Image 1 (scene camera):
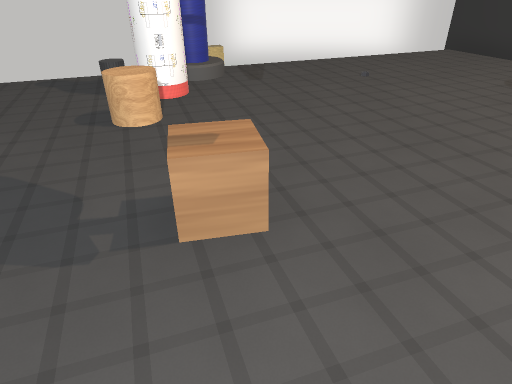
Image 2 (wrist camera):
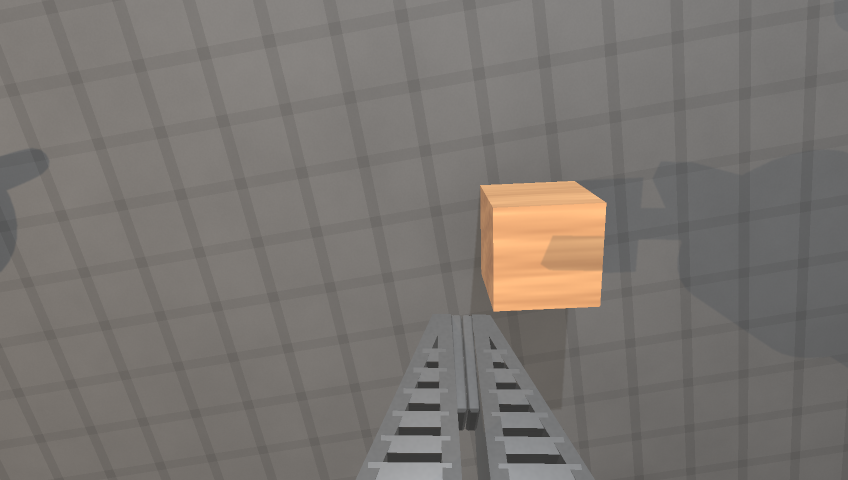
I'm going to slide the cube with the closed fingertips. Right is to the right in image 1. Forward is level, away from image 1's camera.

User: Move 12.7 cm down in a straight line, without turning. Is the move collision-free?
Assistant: Yes
